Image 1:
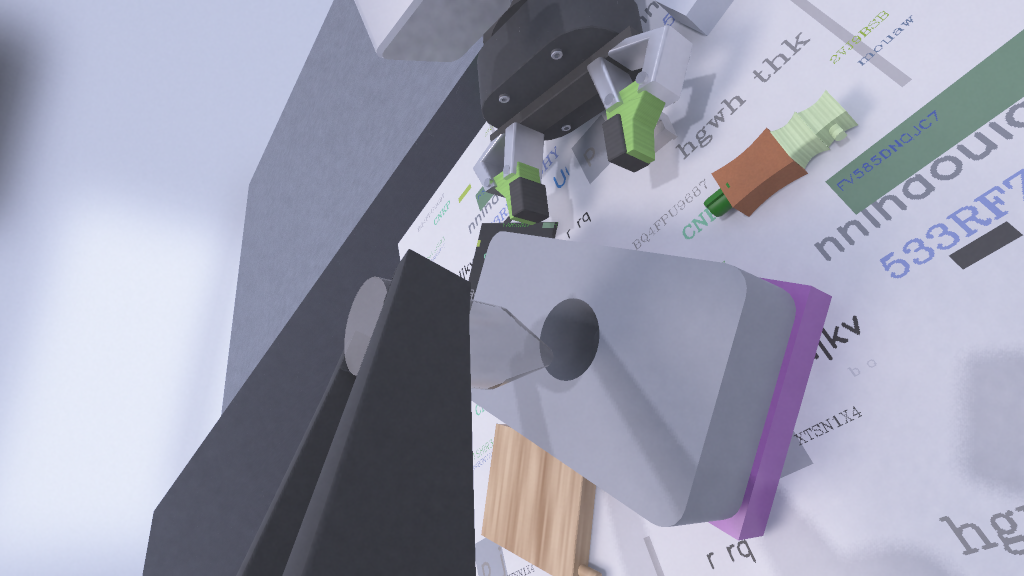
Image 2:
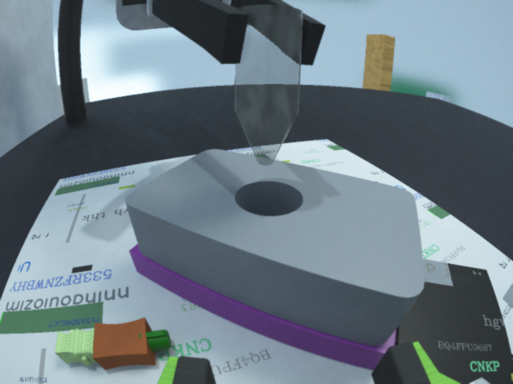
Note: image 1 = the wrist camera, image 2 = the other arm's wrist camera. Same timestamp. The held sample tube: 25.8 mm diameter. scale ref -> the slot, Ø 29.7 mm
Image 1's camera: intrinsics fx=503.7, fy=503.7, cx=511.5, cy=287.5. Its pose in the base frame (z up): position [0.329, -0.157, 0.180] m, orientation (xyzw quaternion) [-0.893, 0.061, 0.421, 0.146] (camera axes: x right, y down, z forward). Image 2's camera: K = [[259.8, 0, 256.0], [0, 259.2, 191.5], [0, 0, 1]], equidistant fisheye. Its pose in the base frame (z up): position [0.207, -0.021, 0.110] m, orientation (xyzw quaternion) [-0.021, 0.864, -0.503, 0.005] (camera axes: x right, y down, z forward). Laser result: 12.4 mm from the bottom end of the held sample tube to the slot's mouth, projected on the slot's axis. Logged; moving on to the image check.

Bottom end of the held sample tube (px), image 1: [546, 357]
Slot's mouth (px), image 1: [567, 338]
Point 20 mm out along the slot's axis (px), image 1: [525, 330]
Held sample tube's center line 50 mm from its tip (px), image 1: [413, 333]
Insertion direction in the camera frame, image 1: [0.77, 0.21, 0.60]
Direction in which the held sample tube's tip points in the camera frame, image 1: [0.77, 0.21, 0.60]
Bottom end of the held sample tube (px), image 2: [265, 162]
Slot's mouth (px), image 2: [269, 196]
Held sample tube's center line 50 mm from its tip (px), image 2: [268, 45]
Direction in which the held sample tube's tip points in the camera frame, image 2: [-0.01, 0.87, 0.49]
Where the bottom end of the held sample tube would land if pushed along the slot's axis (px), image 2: [264, 187]
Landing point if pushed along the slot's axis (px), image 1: [572, 361]
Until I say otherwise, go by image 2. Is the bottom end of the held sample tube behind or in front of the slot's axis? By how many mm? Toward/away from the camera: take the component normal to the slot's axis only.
Behind, 8.3 mm
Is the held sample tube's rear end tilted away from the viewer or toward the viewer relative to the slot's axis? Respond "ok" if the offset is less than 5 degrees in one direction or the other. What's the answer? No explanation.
ok
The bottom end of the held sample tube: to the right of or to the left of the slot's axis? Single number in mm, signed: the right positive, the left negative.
-2.2
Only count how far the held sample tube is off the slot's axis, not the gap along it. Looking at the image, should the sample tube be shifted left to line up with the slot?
No
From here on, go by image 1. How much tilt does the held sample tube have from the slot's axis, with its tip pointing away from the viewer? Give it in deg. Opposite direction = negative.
0
